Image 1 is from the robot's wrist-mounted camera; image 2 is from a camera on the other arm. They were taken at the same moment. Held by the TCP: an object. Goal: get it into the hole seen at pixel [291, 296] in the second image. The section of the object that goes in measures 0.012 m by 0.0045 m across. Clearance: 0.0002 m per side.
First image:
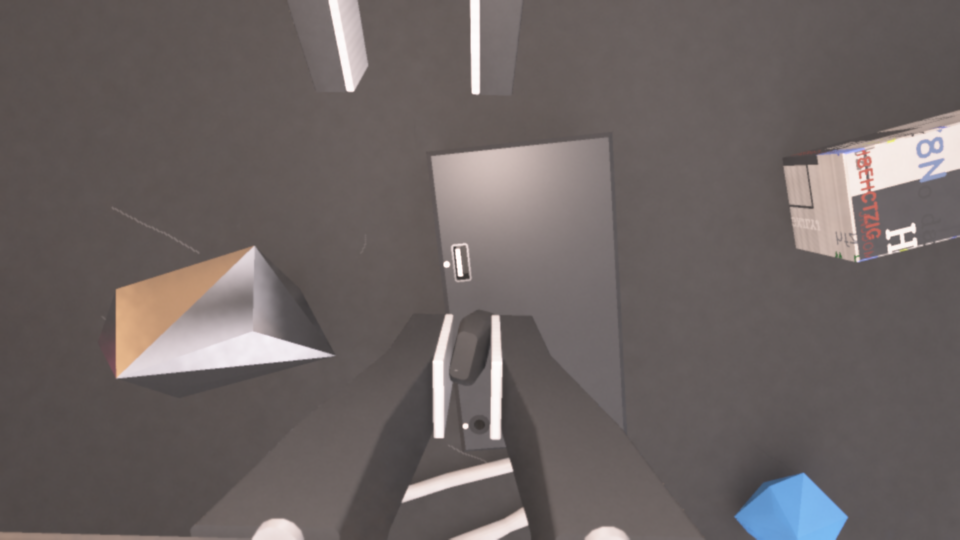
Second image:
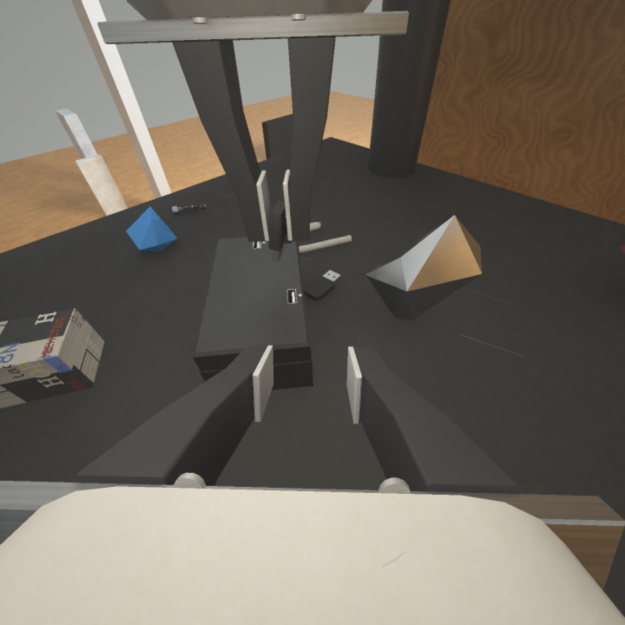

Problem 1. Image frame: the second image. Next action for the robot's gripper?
Tilt the object's rear end 7° left and 11° away from the camera, pivoting on its tip. Twist it 19° counterclockwise, as seen from its rear end. Move the object 5.7 mm right and 21.7 mm towards the camera. Then slide it straight in.
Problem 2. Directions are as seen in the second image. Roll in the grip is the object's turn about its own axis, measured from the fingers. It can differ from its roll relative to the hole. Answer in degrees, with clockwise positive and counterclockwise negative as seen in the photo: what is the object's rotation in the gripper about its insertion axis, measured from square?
+13°
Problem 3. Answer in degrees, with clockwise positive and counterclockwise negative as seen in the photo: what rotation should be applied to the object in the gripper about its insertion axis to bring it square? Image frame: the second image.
-13°
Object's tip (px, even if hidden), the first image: (485, 334)
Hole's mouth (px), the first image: (461, 262)
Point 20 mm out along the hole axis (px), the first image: (457, 274)
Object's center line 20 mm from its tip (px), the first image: (474, 344)
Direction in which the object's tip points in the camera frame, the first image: [0.17, -0.02, 0.99]
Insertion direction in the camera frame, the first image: [0.03, -0.19, 0.98]
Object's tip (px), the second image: (277, 255)
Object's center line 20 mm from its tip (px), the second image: (278, 230)
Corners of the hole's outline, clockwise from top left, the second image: (287, 289), (295, 289), (296, 302), (288, 303)
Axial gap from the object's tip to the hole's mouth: 16.5 mm
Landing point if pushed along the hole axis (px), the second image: (280, 275)
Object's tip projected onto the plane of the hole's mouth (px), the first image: (486, 319)
